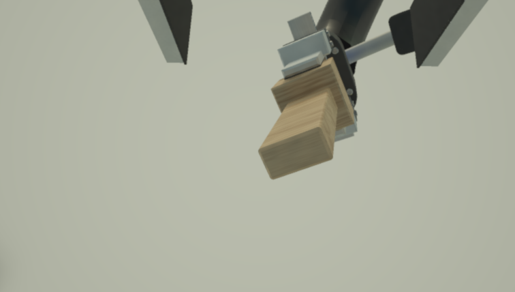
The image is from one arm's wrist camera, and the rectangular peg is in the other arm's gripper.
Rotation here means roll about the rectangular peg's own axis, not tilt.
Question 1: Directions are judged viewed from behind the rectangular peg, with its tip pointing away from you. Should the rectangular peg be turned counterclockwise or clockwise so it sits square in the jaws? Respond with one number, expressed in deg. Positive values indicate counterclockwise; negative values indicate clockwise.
2
